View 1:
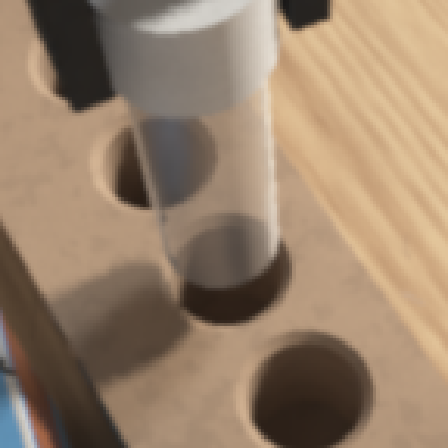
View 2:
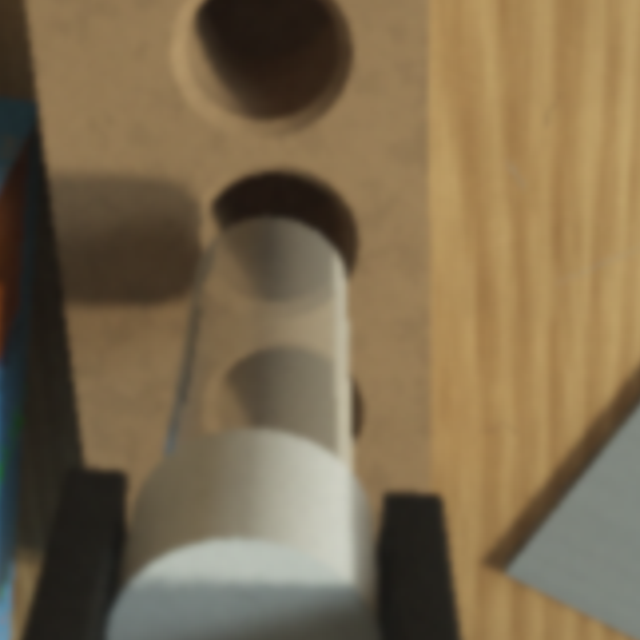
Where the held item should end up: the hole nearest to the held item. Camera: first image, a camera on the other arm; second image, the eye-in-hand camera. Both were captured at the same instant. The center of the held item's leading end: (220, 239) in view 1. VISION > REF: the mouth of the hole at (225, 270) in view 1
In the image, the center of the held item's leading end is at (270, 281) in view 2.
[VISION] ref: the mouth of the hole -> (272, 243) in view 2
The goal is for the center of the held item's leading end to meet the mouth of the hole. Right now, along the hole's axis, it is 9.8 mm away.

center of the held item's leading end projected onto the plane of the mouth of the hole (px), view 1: (225, 270)
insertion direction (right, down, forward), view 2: [0.04, -0.41, 0.91]
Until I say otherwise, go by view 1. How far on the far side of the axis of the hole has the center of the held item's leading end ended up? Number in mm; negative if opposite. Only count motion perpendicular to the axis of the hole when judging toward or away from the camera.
0
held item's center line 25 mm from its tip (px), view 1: (204, 141)
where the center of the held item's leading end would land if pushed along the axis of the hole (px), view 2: (272, 243)
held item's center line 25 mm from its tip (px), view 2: (261, 403)
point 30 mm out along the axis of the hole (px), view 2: (263, 377)
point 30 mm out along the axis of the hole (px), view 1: (208, 162)
